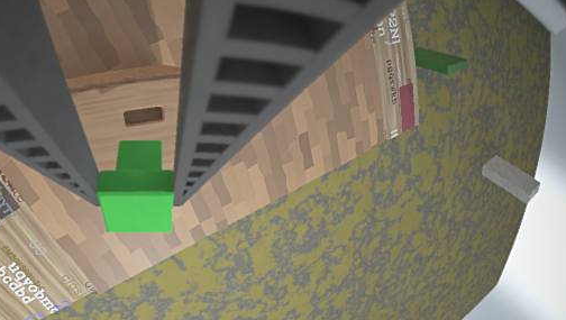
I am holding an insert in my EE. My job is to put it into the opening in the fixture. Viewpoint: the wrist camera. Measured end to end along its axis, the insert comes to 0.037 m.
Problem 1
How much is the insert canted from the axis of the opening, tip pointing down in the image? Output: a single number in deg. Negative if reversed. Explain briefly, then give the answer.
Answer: Tip at [140, 145]
30 mm back along its center line: [137, 199]
If it were straight, that would be at [156, 167]
The difference has a component of 35.0 px down in the image
At about 2.48 px/mm, that's 35.0 / 2.48 = 14.1 mm
Its rear end leans asin(14.1 / 30) = 28° that way, so its tip points up in the image
Answer: -28

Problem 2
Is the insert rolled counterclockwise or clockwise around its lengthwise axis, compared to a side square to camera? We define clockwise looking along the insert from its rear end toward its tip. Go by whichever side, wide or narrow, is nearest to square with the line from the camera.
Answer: Counterclockwise

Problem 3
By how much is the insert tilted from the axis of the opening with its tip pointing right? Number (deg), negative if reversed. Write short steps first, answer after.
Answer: Tip at [140, 145]
30 mm back along its center line: [137, 199]
If it were straight, that would be at [156, 167]
The difference has a component of 17.4 px left
At about 2.67 px/mm, that's 17.4 / 2.67 = 6.5 mm
Its rear end leans asin(6.5 / 30) = 13° that way, so its tip points right
Answer: 13

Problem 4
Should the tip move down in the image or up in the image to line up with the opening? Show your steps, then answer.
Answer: Tip at [140, 145], opening at [143, 115]
Gap along the axis ≈ 23.0 mm
Pushed straight in, it lands at [132, 133]
Its miss has a component of 16.3 px down in the image
Scale that way ≈ 1.92 px/mm
Offset = 16.3 / 1.92 = 8.5 mm
Answer: Up

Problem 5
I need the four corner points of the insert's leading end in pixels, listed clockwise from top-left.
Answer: [119, 140], [161, 140], [161, 149], [120, 149]

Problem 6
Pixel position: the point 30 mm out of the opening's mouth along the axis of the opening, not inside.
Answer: [158, 129]
